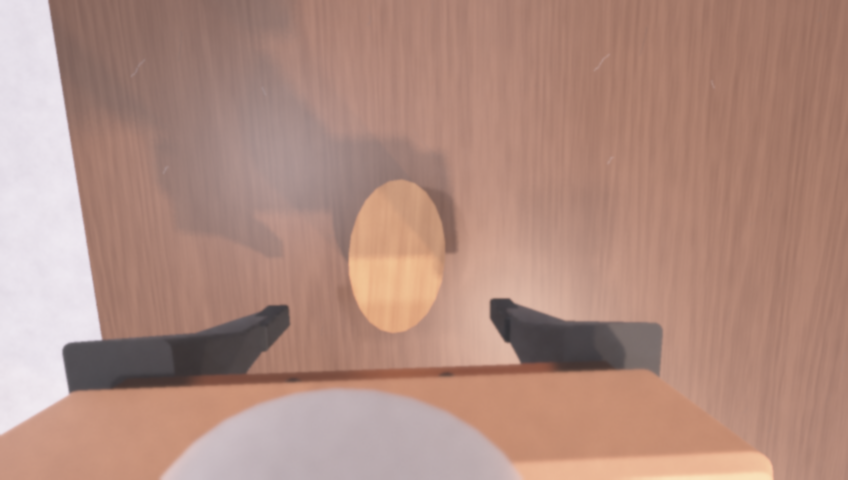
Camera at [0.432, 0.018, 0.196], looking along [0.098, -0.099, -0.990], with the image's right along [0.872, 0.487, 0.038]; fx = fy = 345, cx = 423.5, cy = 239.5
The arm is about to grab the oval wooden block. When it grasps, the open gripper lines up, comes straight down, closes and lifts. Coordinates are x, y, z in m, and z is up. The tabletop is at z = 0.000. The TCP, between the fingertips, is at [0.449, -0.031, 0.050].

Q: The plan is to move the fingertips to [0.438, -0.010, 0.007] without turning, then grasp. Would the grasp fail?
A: No.

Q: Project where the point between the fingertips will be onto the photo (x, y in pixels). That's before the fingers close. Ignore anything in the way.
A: [395, 243]
